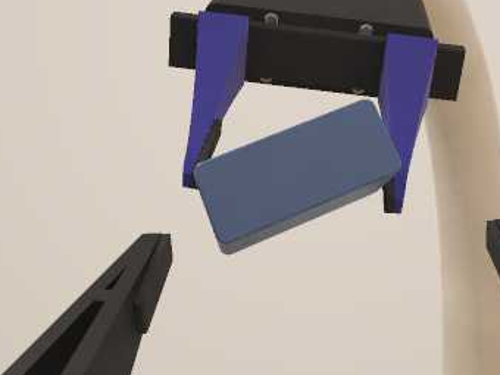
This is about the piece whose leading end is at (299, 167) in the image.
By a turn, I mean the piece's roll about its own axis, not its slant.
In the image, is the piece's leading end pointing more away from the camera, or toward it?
toward
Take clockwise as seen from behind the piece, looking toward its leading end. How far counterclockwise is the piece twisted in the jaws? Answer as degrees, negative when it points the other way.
-30
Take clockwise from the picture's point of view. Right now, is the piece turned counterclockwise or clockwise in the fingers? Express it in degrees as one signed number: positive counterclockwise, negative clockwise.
30
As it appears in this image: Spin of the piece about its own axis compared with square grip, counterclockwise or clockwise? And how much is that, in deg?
counterclockwise, 30°
